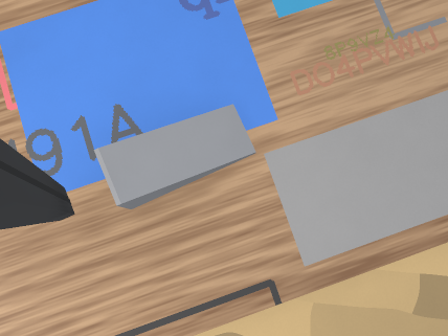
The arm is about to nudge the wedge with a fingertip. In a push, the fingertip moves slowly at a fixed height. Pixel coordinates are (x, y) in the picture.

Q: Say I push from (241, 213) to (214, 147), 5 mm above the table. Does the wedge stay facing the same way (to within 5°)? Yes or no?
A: No

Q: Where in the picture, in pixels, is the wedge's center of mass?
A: (163, 160)

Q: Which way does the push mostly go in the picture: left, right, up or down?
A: up
